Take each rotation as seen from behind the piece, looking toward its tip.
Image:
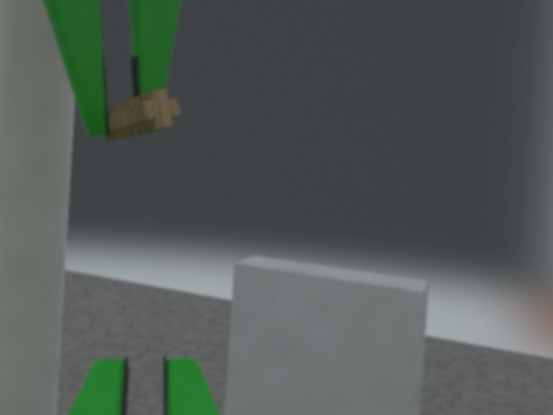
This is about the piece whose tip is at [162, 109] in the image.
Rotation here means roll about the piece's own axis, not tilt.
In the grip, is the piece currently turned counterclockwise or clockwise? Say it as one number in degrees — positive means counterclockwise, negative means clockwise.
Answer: -5
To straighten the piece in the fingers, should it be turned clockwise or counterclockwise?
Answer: counterclockwise
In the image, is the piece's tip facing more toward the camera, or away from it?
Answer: toward
